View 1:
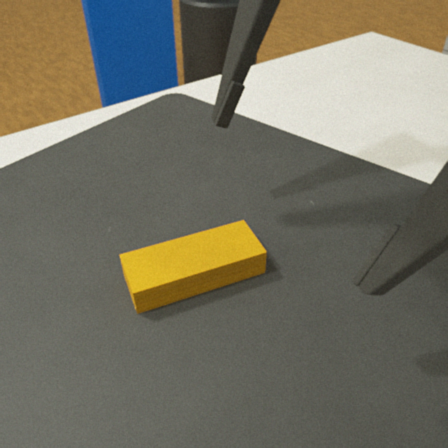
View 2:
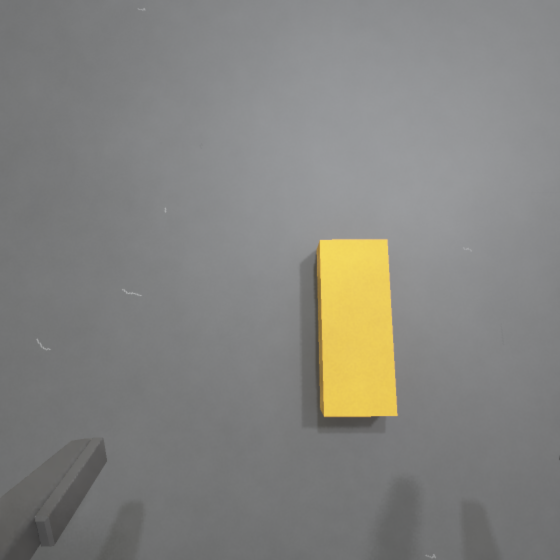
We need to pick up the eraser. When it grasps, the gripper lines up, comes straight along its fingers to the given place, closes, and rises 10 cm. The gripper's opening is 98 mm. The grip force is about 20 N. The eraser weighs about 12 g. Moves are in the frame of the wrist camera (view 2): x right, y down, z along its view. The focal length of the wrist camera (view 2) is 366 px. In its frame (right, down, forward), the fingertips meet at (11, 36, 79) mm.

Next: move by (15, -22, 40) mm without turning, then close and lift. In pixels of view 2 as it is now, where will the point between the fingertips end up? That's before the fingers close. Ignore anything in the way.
(360, 324)

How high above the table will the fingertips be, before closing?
10 mm

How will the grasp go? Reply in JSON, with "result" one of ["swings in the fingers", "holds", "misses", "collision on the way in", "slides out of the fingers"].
{"result": "holds"}

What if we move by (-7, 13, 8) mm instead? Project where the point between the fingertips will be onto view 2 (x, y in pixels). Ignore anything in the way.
(298, 485)

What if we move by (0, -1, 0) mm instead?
(331, 441)

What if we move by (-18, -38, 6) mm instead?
(251, 274)

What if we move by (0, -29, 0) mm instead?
(331, 315)
